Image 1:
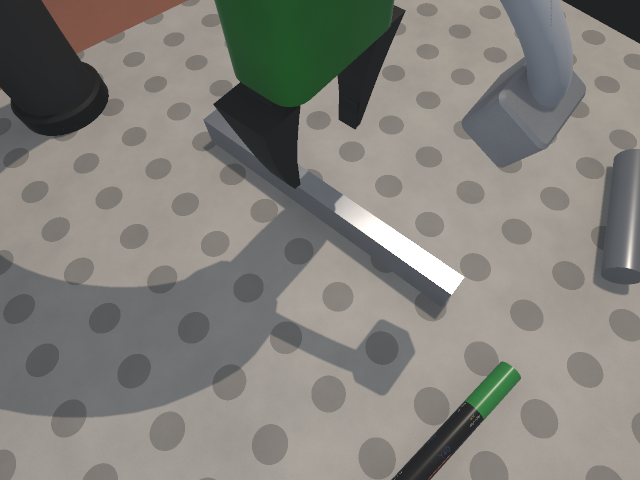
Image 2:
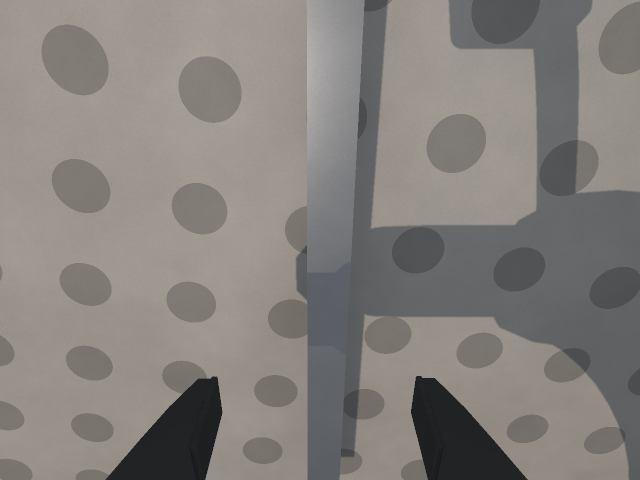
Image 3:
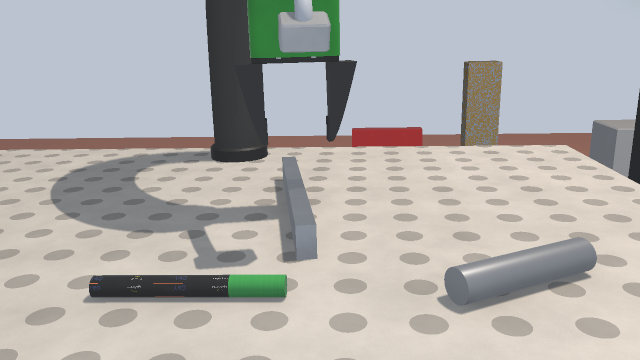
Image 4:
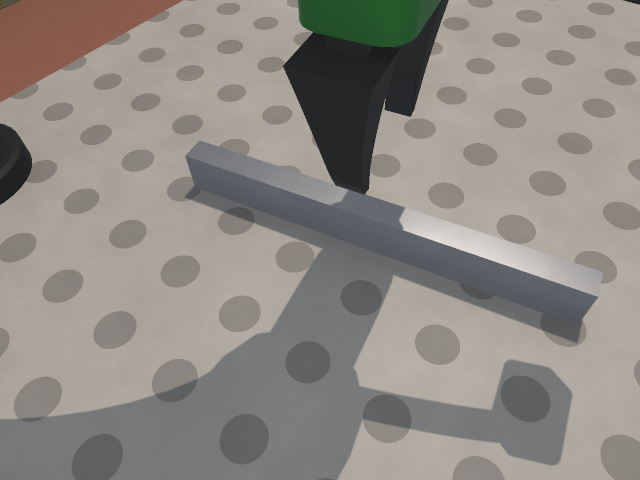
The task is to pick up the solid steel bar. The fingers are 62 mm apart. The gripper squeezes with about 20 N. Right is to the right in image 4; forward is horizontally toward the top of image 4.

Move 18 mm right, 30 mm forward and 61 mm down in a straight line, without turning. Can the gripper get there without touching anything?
No
